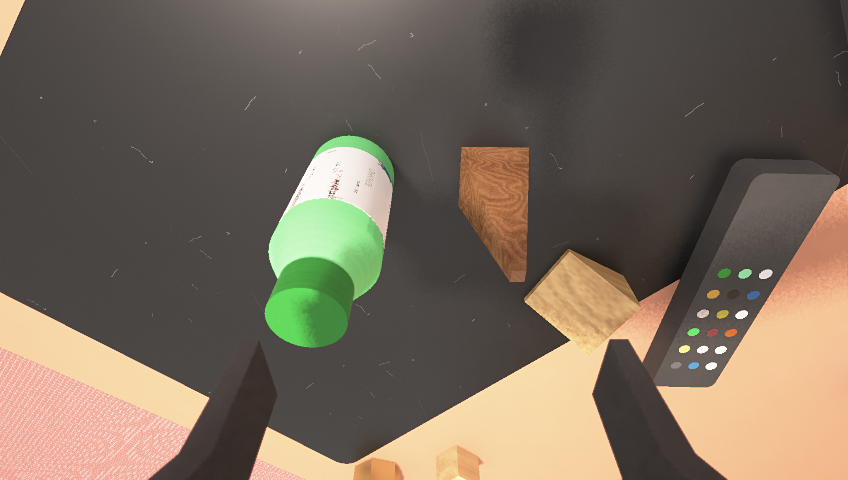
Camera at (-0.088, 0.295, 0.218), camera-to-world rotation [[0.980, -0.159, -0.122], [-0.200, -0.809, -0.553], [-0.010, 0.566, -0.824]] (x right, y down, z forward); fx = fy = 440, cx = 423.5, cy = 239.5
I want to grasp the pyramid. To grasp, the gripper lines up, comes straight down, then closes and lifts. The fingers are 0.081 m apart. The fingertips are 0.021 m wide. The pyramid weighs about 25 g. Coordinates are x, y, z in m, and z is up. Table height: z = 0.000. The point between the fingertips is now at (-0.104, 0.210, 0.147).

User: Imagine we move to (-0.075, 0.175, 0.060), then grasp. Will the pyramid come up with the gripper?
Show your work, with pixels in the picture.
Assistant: Open fingertips: (418, 255) and (602, 253)
Their height above the table: 0.060 m
Way in: clear.
The fingers overlap it by 0.025 m from their tips.
Width at the pads: 0.013 m
Once gripped, the pads press on it about 10° from head-on.
Weight: about 25 g
Center of mass: (498, 200), 0.003 m horizontally from the middle of where it's gripped
The pads can hold that.
Answer: Yes.
